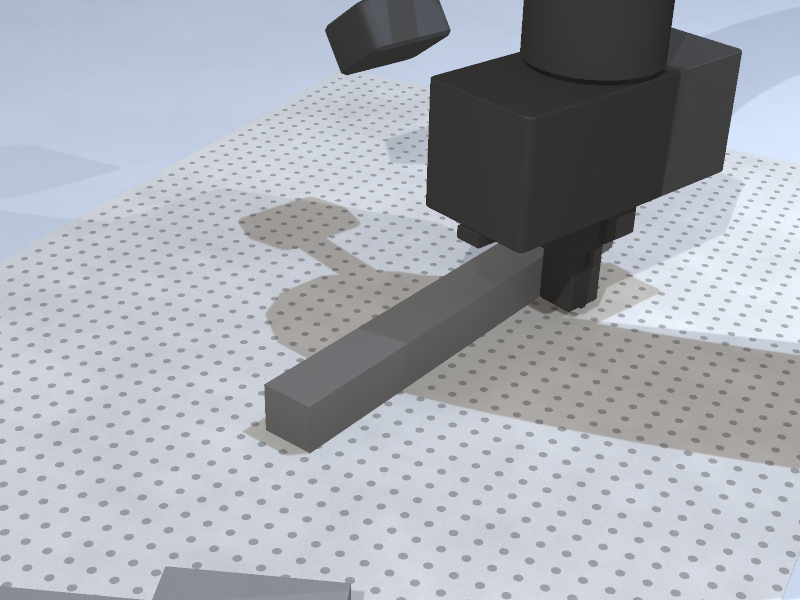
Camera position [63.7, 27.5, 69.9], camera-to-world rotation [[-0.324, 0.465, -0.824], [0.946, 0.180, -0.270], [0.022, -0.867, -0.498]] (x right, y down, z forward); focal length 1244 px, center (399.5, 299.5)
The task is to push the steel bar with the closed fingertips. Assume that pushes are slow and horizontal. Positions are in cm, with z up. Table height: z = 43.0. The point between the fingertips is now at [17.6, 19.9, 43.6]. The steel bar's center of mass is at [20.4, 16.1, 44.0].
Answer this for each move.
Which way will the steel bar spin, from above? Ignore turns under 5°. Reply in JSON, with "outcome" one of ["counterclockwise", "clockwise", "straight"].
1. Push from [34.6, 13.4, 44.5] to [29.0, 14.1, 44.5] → {"outcome": "straight"}
